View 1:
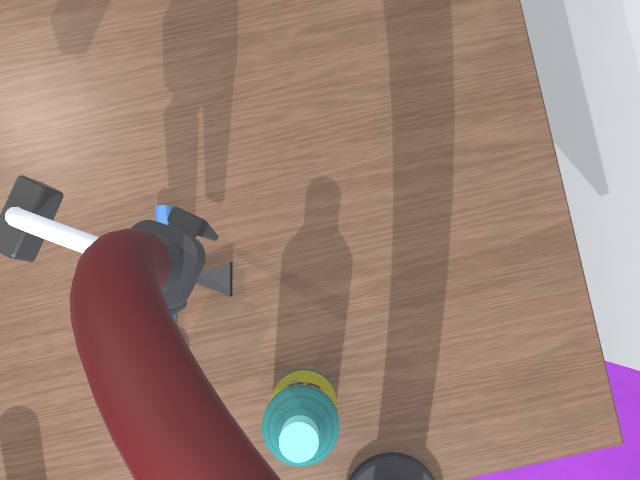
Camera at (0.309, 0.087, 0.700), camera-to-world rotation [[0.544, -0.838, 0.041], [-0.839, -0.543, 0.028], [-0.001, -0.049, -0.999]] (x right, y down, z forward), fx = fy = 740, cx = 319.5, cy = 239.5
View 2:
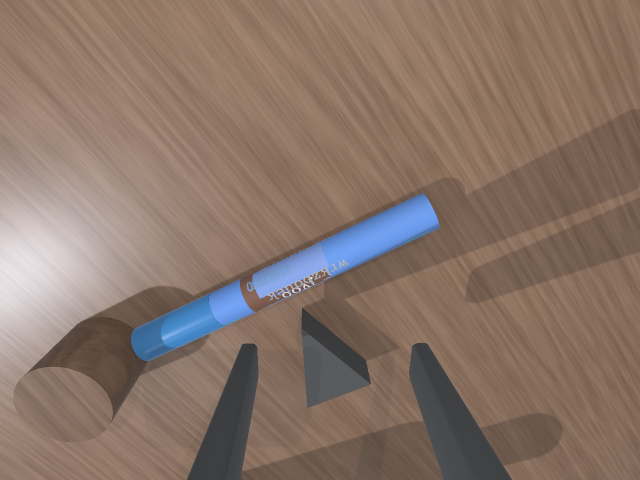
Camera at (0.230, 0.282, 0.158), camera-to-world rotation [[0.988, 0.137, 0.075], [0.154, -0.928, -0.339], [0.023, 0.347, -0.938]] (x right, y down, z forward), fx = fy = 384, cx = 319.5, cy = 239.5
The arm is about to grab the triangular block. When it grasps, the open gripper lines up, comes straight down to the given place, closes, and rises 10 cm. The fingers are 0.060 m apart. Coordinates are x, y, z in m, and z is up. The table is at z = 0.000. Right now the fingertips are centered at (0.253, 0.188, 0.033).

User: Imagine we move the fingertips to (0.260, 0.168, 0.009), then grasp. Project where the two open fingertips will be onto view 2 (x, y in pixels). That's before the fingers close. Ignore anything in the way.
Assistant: (275, 363) and (402, 362)

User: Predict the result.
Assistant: It's held firmly, and lifts cleanly.

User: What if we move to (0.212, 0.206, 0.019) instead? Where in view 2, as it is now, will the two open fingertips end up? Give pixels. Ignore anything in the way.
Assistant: (164, 288) and (314, 288)
